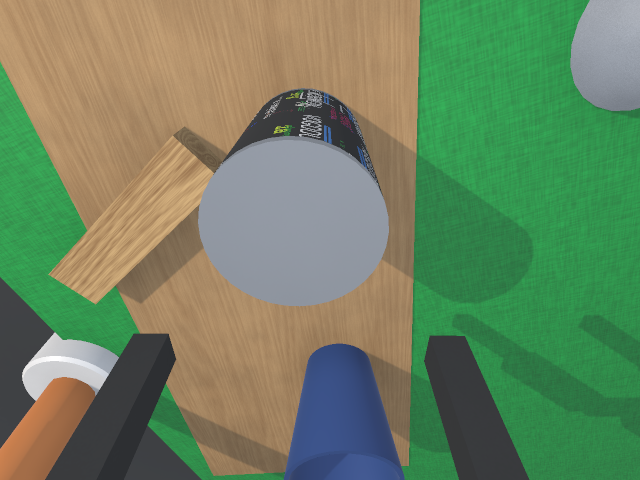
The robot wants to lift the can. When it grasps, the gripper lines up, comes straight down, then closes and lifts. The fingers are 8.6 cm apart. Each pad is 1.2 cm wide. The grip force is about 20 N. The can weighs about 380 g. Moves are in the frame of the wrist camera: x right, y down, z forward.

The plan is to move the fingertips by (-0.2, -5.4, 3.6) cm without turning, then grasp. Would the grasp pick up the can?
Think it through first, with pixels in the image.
Open fingertips: (202, 198) and (396, 199)
Their height above the table: 8.6 cm
Way in: clear.
The fingers overlap it by 2.4 cm from their tips.
Width at the pads: 7.3 cm
Once gripped, the pads press on it head-on.
Weight: about 380 g
Center of mass: (301, 181), 0.4 cm horizontally from the middle of where it's gripped
The pads can hold that.
Answer: Yes.

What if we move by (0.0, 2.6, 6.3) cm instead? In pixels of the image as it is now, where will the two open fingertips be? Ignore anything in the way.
(223, 359) and (389, 360)

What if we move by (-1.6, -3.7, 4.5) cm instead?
(178, 236) and (363, 237)

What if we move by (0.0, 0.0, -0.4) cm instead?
(169, 346) and (428, 348)

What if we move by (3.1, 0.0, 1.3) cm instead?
(269, 333) and (497, 334)
